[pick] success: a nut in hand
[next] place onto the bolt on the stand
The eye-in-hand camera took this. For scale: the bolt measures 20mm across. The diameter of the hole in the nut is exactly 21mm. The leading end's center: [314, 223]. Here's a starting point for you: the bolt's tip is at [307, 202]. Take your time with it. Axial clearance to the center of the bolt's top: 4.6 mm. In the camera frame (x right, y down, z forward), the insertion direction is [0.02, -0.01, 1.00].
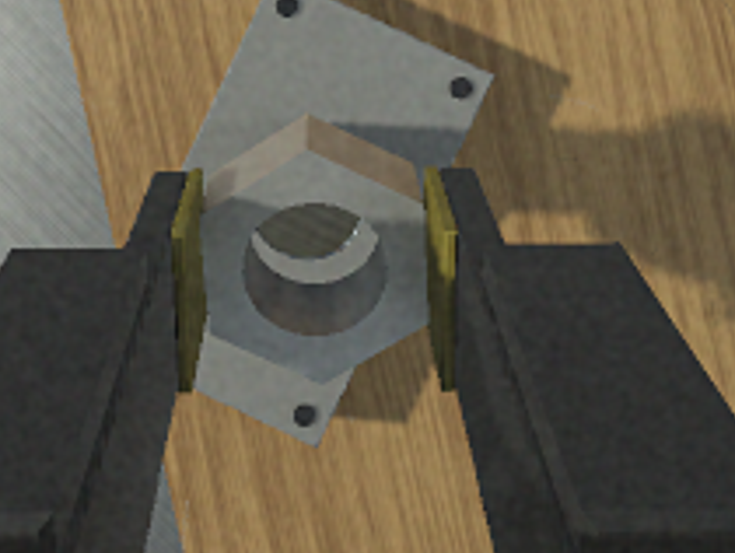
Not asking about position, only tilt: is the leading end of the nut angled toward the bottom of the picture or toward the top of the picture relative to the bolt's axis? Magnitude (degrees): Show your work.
Leading end at [314, 223]
10 mm back along its center line: [314, 250]
If it were straight, that would be at [314, 234]
The difference has a component of 16.2 px toward the bottom of the picture
At about 6.65 px/mm, that's 16.2 / 6.65 = 2.4 mm
Its rear end leans asin(2.4 / 10) = 14° that way, so its leading end points toward the top of the picture
Answer: 14 degrees up
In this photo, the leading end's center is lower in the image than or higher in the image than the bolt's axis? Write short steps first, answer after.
Leading end at [314, 223], bolt at [307, 202]
Gap along the axis ≈ 4.6 mm
Pushed straight on, it lands at [314, 218]
Its miss has a component of 16.5 px toward the bottom of the picture
Scale that way ≈ 6.11 px/mm
Offset = 16.5 / 6.11 = 2.7 mm
Answer: lower
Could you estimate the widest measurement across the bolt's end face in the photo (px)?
111
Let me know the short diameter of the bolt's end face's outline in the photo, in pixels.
110
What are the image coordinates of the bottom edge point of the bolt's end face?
[307, 257]
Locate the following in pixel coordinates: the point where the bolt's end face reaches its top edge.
[307, 147]
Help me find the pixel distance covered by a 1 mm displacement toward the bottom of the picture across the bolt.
6.1
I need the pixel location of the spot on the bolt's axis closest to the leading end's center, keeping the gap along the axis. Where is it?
[307, 206]
